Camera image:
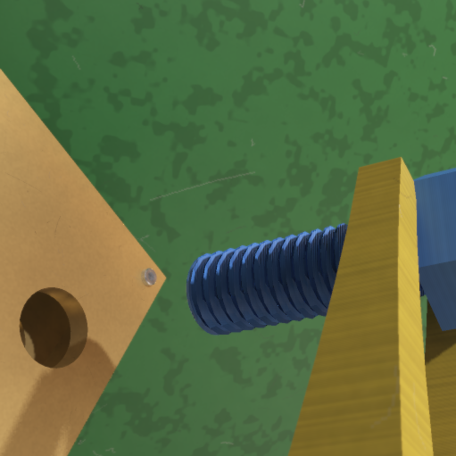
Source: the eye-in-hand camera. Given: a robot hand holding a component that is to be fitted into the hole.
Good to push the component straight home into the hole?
Yes. It's lined up and straight, so slide it straight in.
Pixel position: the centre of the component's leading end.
(210, 295)
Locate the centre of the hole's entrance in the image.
(55, 327)
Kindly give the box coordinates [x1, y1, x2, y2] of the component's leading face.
[186, 258, 232, 333]
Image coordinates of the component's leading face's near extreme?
(187, 300)
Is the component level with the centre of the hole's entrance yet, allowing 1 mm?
no
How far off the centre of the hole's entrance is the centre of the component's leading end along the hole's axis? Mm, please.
36.8 mm
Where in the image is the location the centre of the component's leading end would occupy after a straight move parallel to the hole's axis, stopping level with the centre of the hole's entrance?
(55, 327)
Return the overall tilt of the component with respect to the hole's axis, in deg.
0
